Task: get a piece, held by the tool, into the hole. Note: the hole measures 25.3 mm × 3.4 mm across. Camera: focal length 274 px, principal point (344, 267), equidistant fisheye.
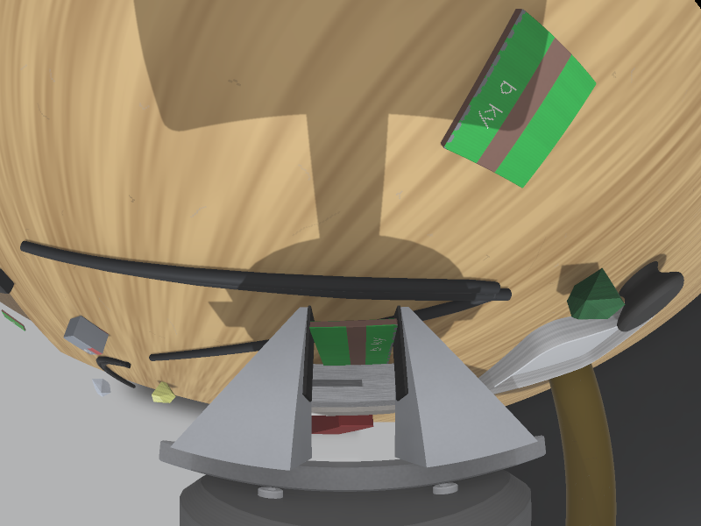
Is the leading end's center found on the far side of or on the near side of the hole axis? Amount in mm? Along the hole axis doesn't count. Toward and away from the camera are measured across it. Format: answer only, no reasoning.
Near side, 0.2 mm

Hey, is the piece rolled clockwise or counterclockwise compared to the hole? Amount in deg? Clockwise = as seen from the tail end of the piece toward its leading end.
Clockwise, 1.7°

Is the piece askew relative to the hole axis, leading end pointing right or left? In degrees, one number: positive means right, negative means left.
8.7

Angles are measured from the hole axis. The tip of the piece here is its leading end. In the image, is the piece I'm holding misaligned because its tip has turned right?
Yes

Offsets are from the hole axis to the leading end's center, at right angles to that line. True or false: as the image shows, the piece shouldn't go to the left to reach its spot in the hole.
False

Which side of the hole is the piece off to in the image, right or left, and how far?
Right, 4.7 mm

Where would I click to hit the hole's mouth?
(336, 382)

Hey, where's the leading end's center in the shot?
(355, 362)

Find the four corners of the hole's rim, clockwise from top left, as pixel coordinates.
(310, 379), (362, 379), (362, 385), (310, 385)

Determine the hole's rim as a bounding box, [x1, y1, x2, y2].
[310, 379, 362, 385]

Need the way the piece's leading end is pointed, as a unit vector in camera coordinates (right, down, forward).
[0.06, 0.63, 0.77]

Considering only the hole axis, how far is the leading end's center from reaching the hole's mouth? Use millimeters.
36.2 mm

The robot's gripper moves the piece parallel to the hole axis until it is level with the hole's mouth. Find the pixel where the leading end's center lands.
(345, 386)
